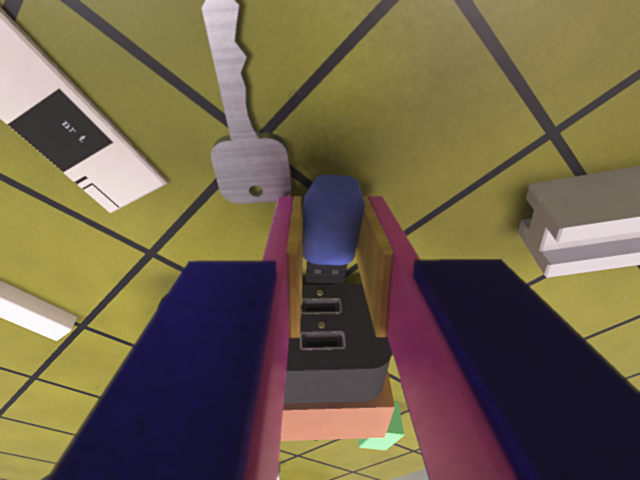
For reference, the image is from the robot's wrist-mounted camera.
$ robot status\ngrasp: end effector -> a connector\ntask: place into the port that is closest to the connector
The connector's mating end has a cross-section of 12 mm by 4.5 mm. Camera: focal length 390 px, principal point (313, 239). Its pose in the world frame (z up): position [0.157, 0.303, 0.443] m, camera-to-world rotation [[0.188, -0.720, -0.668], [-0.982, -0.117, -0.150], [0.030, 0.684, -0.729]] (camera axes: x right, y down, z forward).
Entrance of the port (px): (320, 305)
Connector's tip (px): (324, 277)
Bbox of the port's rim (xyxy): [301, 299, 340, 312]
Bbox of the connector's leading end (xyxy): [305, 271, 344, 284]
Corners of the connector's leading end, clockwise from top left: (305, 271), (343, 272), (344, 284), (305, 282)
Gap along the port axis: 9 mm
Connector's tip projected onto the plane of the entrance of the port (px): (324, 296)
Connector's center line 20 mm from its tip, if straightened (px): (326, 230)
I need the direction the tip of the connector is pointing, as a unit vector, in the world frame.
[-0.99, -0.13, -0.04]
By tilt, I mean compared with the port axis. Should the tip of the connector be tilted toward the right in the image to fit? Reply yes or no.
yes
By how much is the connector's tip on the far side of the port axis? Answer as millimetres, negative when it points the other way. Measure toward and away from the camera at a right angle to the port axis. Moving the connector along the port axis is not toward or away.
4
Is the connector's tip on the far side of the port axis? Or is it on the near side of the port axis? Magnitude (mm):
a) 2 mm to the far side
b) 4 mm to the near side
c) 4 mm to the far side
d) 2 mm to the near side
c
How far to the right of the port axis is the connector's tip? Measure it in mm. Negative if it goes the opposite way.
1
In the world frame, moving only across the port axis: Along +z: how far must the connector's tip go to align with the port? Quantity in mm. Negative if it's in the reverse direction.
4
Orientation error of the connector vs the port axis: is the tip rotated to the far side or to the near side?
Far side
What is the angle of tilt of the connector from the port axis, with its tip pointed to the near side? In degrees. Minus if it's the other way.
-2
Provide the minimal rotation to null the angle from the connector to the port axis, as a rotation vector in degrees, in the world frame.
[0, 3, 3]
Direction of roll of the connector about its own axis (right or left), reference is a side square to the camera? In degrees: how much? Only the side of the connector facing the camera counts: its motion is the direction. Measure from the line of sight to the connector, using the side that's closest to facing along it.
7° right
